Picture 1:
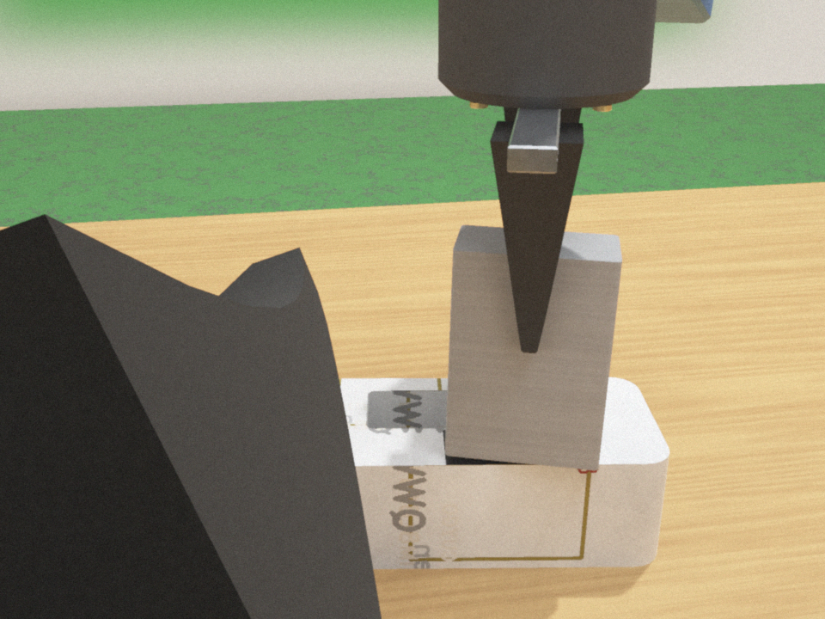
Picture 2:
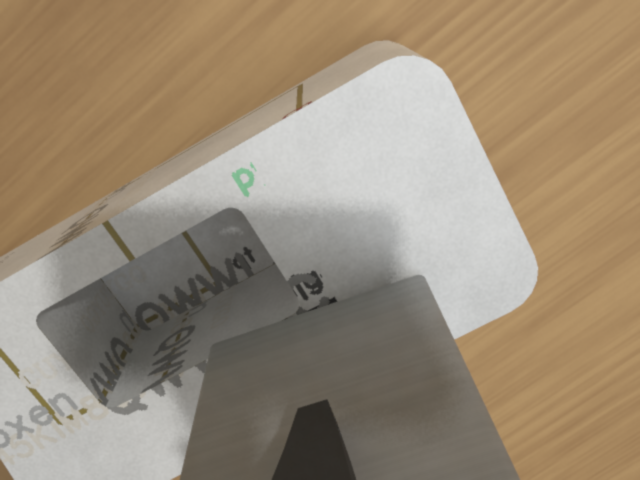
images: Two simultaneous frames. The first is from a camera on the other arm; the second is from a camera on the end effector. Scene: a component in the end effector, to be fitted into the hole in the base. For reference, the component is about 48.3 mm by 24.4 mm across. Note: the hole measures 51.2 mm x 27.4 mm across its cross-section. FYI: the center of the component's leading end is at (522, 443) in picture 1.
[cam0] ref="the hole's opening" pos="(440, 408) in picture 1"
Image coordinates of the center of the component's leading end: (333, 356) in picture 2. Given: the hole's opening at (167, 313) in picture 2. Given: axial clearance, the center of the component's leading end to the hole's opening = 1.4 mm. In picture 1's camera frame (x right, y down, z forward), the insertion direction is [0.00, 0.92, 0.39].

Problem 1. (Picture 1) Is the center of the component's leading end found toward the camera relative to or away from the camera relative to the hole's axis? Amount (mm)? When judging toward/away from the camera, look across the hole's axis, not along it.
23.5 mm toward
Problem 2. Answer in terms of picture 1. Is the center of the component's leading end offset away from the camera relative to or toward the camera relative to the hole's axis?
Toward
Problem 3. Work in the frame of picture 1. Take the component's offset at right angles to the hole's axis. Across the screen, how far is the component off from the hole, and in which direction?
28.1 mm to the right
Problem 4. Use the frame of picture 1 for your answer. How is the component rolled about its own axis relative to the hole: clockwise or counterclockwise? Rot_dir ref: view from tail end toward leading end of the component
Clockwise
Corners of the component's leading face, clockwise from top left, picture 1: (453, 418), (597, 431), (598, 471), (444, 455)
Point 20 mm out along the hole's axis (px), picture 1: (440, 357)
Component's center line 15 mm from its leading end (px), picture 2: (337, 395)
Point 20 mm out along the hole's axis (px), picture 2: (147, 362)
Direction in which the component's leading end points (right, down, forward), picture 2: [-0.04, -0.35, 0.94]
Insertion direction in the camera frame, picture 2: [-0.03, -0.36, 0.93]
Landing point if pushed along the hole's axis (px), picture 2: (333, 353)
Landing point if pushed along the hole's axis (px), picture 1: (522, 447)
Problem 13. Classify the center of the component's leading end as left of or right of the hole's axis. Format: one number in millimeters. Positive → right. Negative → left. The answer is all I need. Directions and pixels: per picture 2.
36.4
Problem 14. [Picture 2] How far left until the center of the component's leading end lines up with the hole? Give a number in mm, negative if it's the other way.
36.4
